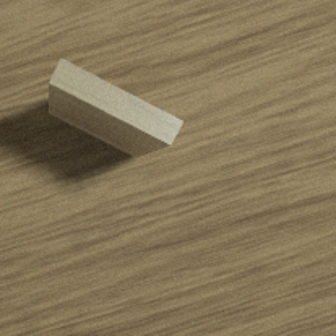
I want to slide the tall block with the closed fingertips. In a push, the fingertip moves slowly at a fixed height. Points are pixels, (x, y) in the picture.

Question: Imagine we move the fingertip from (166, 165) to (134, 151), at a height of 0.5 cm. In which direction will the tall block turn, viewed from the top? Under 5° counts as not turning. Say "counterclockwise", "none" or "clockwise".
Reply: none
